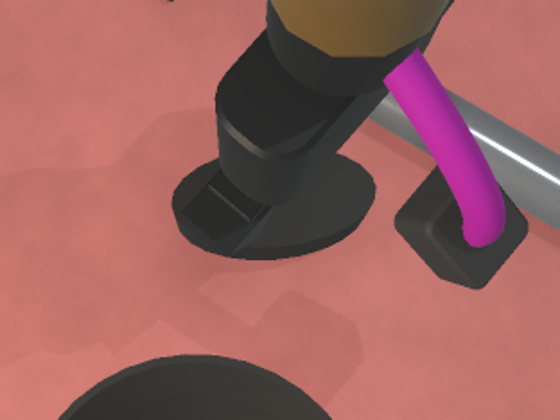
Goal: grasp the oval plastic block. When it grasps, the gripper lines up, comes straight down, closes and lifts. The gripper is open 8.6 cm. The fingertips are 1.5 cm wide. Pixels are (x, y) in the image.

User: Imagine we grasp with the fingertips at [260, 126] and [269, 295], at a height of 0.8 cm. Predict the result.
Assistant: It's held firmly, and lifts cleanly.
